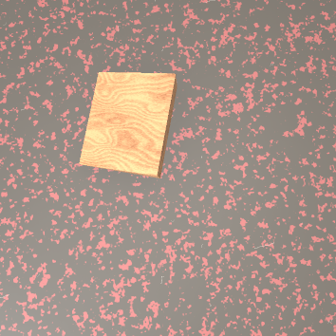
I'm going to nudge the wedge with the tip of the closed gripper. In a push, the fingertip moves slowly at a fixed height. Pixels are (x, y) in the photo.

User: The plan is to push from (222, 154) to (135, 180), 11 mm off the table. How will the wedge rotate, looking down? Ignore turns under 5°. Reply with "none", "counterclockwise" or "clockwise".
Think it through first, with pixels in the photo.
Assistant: In the photo, it goes mostly left.
The center of mass is at (137, 124).
The push's line passes below the center of mass.
Pushing left, below the center of mass, turns it clockwise.
Answer: clockwise
